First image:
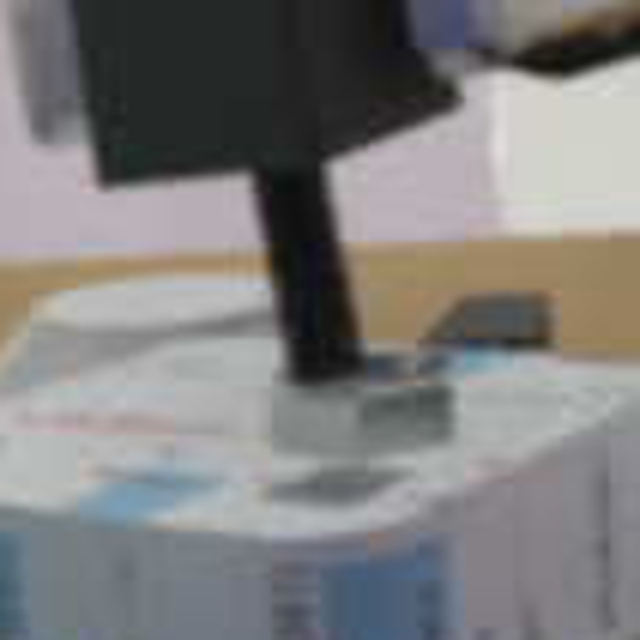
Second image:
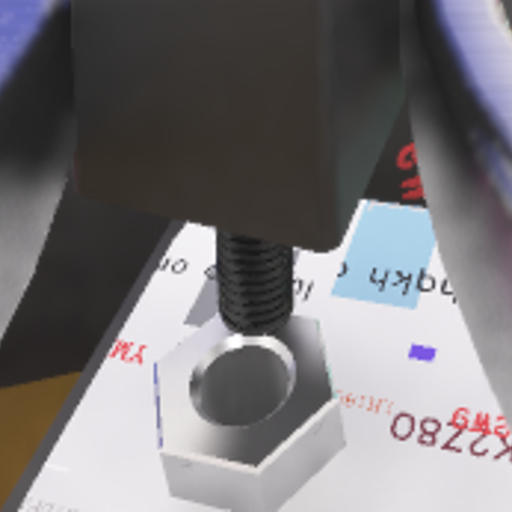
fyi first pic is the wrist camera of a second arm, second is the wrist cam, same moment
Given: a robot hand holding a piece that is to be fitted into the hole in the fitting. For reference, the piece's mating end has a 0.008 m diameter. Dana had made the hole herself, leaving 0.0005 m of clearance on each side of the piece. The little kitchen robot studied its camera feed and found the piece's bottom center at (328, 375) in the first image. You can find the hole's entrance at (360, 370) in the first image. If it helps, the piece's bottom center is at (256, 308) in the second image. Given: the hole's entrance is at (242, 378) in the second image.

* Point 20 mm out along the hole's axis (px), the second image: (210, 219)
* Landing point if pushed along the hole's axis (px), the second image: (258, 317)
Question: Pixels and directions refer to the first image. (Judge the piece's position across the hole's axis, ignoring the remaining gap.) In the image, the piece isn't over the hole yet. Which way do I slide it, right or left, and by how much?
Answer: Right, 3.0 mm
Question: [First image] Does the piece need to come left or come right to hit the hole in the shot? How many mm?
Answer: Right, 3.0 mm
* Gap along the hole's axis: 1.2 mm
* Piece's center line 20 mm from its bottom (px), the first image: (285, 163)
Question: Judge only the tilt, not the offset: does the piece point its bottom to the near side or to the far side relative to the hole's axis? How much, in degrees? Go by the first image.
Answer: 0°
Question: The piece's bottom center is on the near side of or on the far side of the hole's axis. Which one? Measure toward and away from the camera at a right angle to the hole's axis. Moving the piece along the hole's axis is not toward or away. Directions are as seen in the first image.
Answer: Near side
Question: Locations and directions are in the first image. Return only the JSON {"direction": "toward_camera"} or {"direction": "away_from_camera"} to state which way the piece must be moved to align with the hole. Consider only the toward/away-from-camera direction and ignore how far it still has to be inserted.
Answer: {"direction": "away_from_camera"}
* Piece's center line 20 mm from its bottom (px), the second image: (251, 147)
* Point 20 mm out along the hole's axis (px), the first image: (346, 161)
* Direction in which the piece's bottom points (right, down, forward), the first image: [0.20, 0.95, 0.23]
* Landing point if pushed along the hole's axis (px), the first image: (329, 388)
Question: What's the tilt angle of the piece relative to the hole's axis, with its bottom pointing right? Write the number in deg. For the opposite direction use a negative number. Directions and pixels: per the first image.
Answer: +7
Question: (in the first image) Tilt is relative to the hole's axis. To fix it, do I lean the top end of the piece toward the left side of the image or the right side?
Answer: Right side
